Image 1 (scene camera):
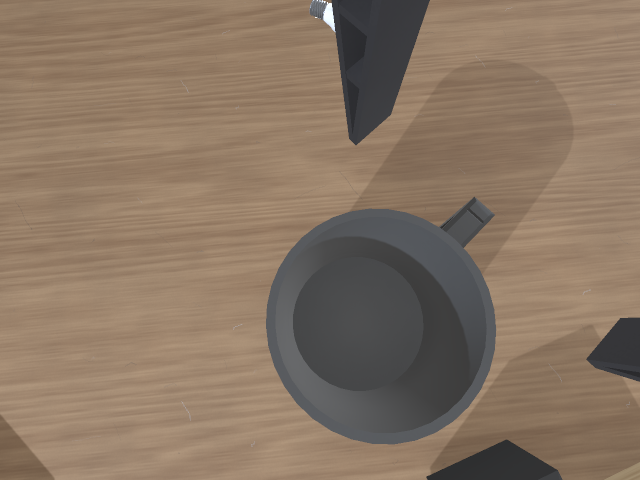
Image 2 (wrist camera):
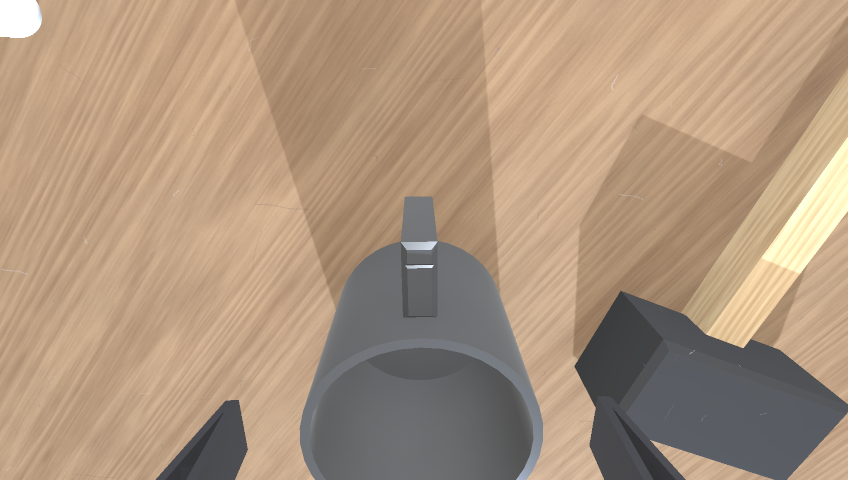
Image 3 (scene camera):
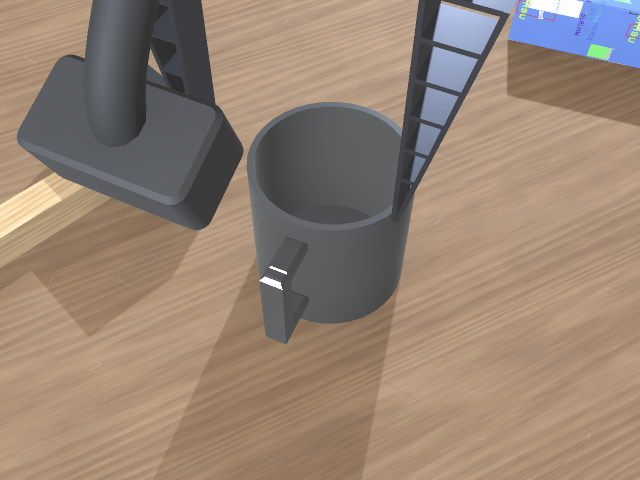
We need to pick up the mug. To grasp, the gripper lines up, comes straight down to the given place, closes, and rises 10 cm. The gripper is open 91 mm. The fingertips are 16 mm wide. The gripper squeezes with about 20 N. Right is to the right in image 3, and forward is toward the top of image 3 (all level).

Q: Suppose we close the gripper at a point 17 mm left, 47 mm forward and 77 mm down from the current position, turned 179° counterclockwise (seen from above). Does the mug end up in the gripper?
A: Yes
